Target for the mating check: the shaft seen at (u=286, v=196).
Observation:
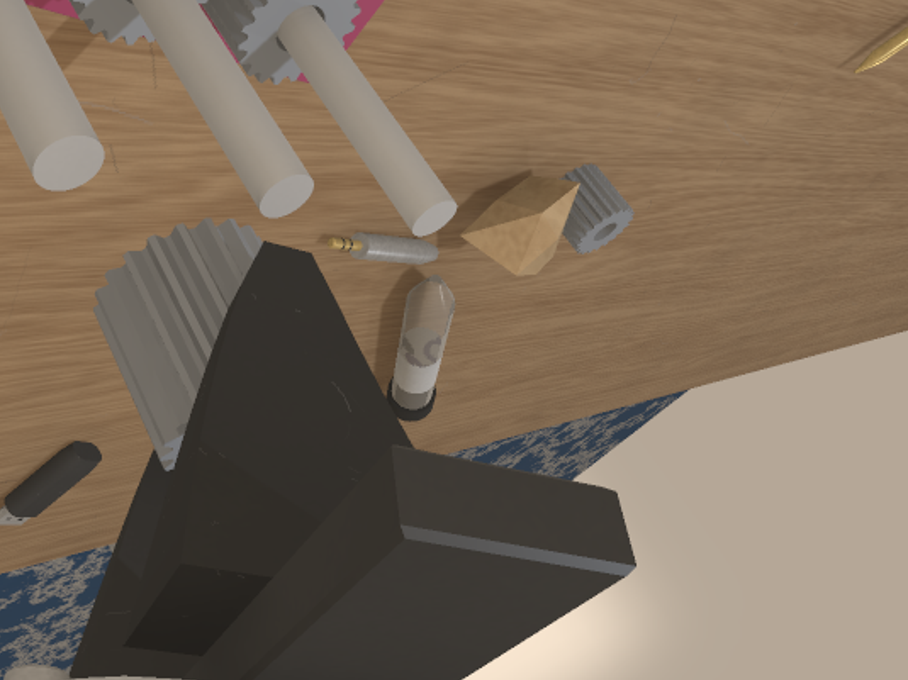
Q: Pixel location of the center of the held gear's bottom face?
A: (179, 280)
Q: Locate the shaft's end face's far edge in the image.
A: (293, 211)
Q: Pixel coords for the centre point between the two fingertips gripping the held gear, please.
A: (234, 337)
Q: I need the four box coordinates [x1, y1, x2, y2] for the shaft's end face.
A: [259, 174, 313, 217]
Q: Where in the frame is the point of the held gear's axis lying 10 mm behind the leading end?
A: (210, 341)
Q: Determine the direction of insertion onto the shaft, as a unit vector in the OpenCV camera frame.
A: [-0.44, -0.80, 0.40]
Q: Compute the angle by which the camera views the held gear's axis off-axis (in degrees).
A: 58
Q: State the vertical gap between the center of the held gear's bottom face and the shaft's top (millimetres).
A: 1.5
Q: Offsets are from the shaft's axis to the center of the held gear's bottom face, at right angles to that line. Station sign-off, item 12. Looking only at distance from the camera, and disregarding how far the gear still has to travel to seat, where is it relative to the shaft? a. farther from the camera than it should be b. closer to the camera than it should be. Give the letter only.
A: a
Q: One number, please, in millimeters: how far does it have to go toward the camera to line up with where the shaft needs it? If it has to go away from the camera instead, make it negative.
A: +1.8 mm
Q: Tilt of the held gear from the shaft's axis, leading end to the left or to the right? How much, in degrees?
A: 2° right
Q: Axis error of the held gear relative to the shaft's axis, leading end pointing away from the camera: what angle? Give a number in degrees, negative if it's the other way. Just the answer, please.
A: 1
